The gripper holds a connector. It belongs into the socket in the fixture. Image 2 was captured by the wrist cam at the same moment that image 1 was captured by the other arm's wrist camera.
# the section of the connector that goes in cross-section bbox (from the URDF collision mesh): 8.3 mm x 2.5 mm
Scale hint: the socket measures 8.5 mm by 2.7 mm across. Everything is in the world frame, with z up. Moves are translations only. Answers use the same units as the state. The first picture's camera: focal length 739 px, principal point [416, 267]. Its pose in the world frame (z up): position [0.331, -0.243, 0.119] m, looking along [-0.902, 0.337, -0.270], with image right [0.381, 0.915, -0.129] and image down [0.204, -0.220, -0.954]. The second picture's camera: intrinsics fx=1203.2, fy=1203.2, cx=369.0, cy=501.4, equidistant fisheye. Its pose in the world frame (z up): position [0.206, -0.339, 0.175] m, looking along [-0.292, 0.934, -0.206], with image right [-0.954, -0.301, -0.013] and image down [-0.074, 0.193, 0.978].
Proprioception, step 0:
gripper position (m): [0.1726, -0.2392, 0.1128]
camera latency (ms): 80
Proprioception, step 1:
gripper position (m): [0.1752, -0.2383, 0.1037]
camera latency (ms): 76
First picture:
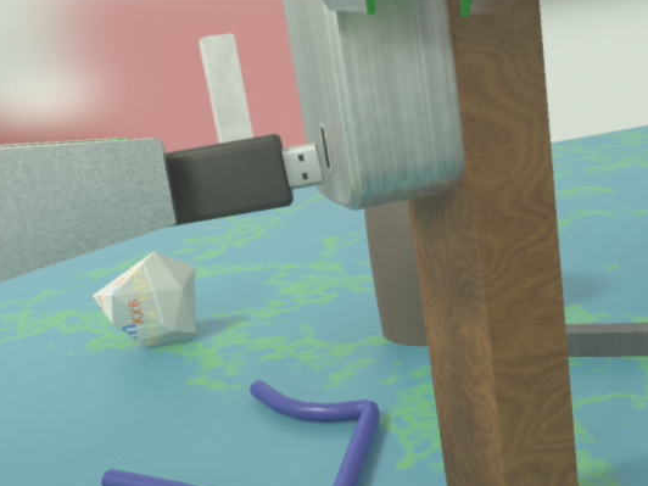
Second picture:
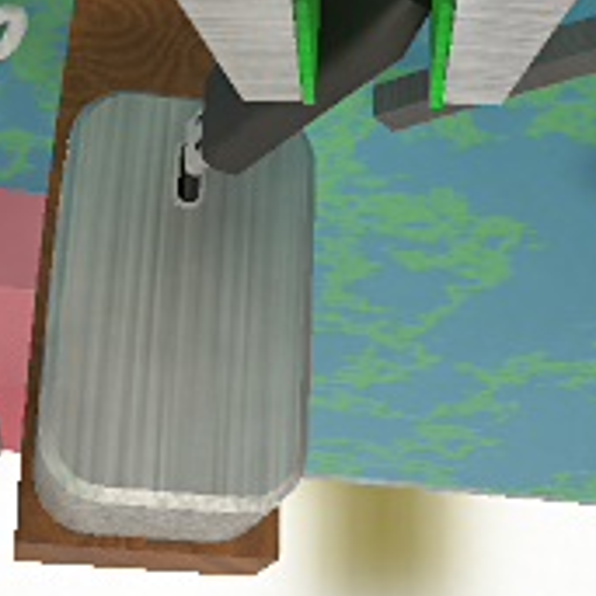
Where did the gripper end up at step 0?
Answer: [0.1726, -0.2392, 0.1128]
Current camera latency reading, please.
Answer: 76 ms
